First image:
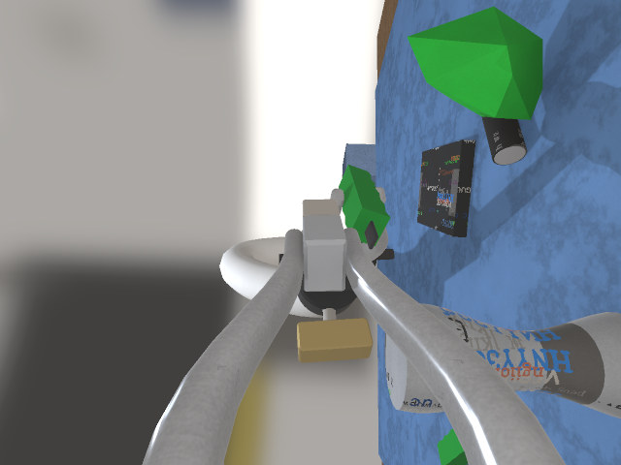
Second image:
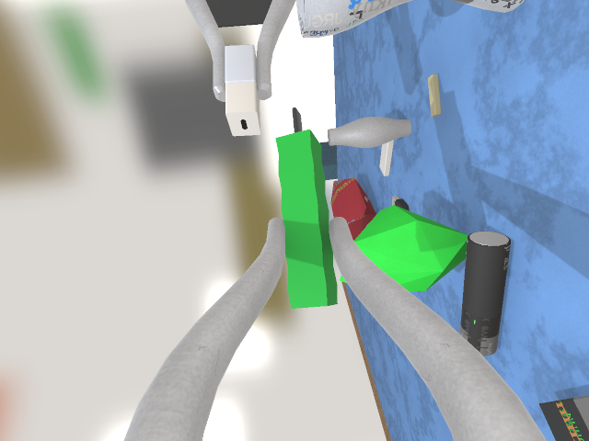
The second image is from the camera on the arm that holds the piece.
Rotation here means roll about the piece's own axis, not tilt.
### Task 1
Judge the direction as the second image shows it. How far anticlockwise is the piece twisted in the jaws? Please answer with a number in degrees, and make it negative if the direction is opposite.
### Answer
21

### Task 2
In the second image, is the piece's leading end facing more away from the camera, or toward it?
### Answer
Away
